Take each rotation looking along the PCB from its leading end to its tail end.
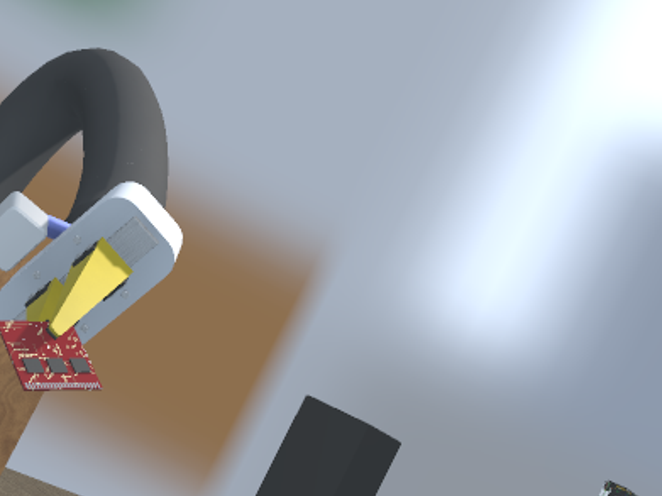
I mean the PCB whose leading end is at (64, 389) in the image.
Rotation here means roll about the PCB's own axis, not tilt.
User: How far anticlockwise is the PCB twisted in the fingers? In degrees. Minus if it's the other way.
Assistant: 25
